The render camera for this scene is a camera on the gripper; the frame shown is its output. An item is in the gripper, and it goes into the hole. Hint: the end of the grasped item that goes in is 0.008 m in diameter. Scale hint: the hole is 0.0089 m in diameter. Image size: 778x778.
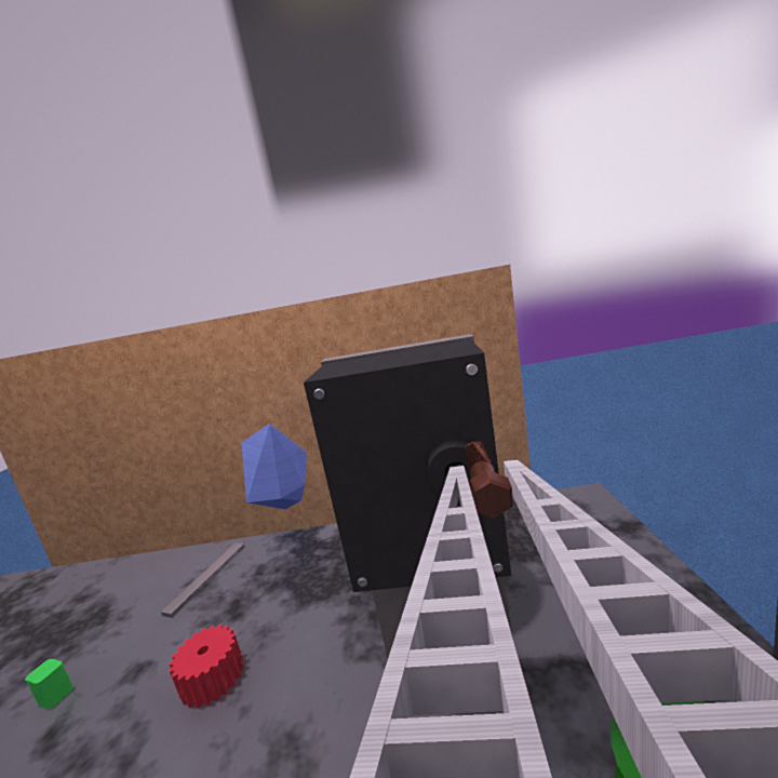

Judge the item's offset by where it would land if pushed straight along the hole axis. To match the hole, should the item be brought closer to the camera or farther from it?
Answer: Farther
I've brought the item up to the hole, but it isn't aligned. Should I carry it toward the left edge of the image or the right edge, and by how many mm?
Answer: The left edge, 9 mm
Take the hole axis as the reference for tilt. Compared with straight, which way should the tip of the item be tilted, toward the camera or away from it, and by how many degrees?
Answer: Away from the camera, 6.1°
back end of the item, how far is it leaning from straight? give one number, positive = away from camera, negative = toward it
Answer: +6.1°
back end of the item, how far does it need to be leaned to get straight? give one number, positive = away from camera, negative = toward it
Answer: -6.1°
